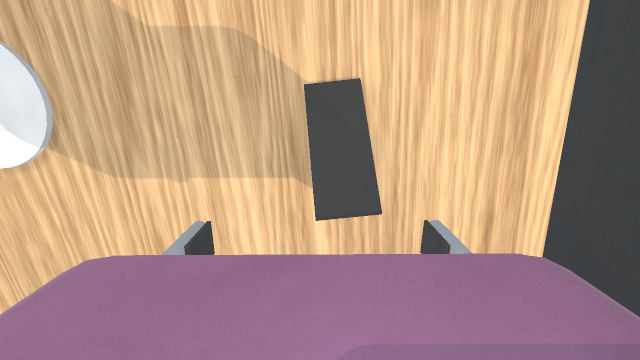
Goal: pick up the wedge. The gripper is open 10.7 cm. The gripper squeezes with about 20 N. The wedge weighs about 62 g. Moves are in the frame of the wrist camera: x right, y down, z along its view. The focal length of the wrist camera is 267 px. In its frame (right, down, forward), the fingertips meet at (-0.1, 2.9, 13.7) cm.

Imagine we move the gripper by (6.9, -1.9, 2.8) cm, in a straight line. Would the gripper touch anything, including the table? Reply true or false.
true

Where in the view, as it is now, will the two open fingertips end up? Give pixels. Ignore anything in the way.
(343, 196) and (515, 195)

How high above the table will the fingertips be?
2.5 cm

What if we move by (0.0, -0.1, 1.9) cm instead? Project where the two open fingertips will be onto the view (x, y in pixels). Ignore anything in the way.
(226, 227) and (409, 227)

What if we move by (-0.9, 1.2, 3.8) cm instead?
(223, 242) and (386, 242)

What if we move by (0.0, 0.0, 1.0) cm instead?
(220, 233) and (414, 232)
